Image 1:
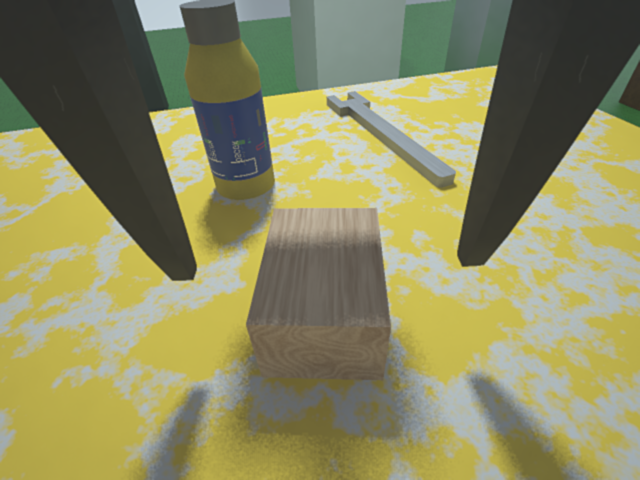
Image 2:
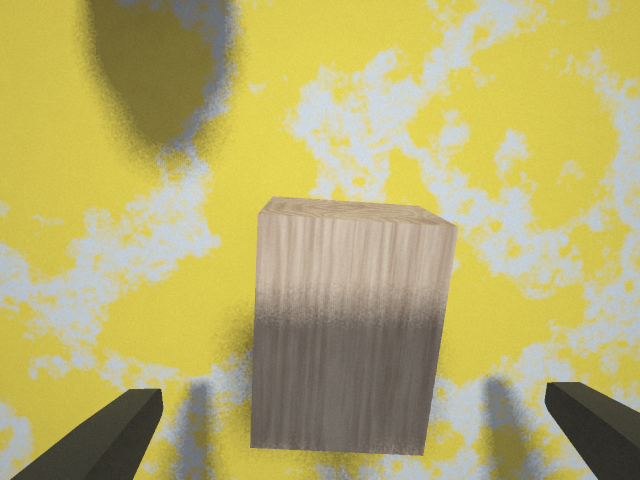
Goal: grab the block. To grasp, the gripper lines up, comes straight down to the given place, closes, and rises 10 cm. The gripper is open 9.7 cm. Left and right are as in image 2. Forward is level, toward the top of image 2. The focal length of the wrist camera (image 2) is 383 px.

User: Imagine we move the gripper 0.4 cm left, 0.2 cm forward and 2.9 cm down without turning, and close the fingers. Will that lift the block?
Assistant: Yes.
